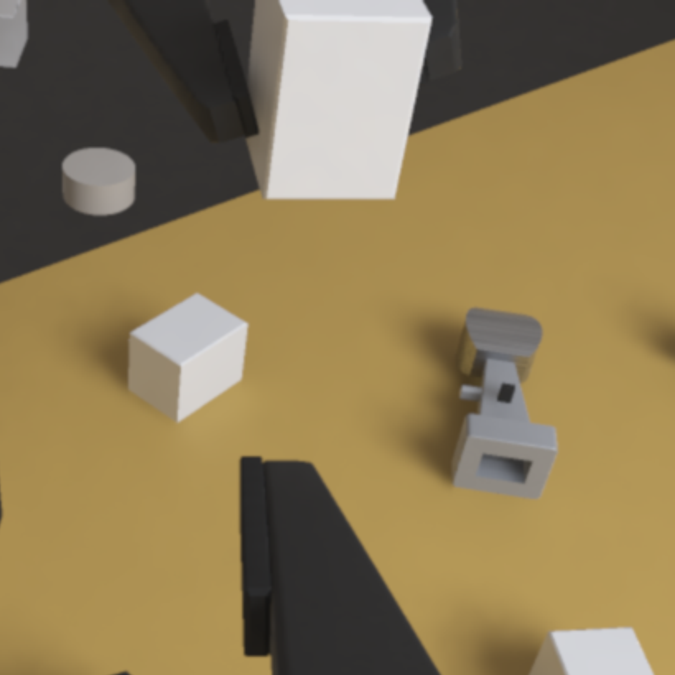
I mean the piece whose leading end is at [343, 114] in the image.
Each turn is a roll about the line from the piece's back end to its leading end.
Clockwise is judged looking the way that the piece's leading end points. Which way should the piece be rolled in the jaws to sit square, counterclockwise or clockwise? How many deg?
clockwise, 19°

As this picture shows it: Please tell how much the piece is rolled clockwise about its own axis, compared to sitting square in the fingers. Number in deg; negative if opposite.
19
